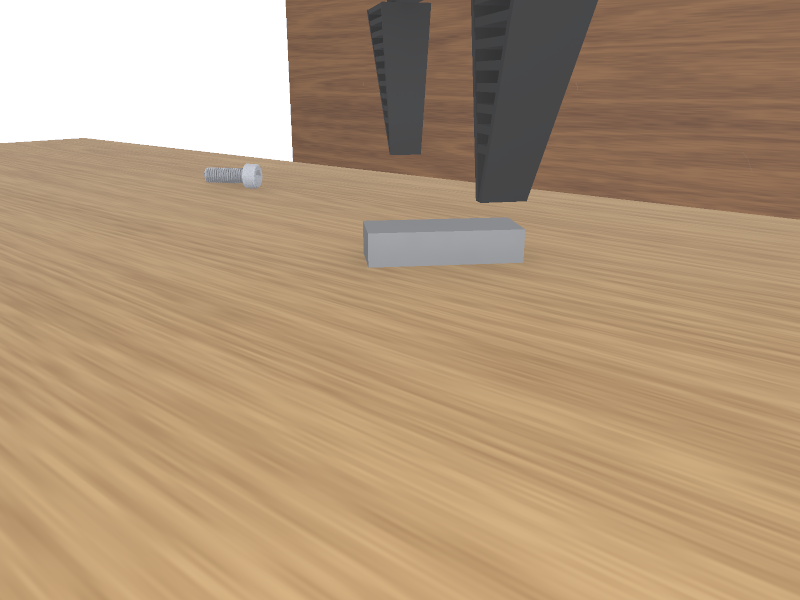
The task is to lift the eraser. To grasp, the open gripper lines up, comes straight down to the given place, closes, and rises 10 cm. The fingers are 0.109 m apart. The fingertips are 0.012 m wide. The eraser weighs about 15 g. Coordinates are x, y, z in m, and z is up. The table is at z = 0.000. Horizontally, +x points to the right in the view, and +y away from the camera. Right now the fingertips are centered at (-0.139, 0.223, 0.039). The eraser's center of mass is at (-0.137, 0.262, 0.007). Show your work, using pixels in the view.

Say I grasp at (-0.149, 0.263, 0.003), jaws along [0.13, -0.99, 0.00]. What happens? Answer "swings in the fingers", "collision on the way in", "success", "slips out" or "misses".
Open fingertips: (393, 223) and (433, 290)
Their height above the table: 0.003 m
Way in: clear.
The fingers overlap it by 0.011 m from their tips.
Width at the pads: 0.023 m
Once gripped, the pads press on it head-on.
Weight: about 15 g
Center of mass: (441, 241), 0.012 m horizontally from the middle of where it's gripped
The pads can hold that.
Answer: success
